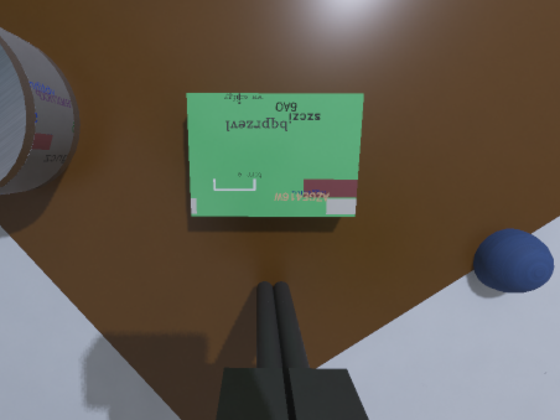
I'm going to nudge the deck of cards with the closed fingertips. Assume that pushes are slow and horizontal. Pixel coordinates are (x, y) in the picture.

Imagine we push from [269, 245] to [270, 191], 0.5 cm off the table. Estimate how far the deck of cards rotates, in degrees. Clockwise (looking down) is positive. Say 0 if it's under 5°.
0
